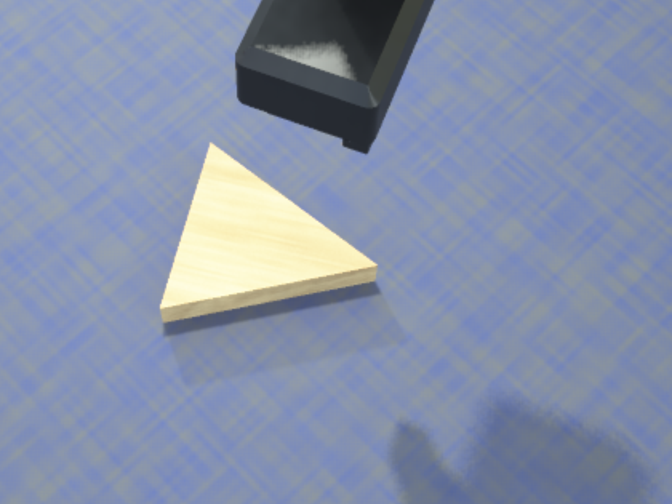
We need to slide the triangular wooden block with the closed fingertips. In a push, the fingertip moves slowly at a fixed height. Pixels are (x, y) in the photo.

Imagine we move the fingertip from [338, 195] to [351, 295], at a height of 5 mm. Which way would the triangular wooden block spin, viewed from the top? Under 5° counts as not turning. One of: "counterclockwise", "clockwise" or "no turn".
clockwise
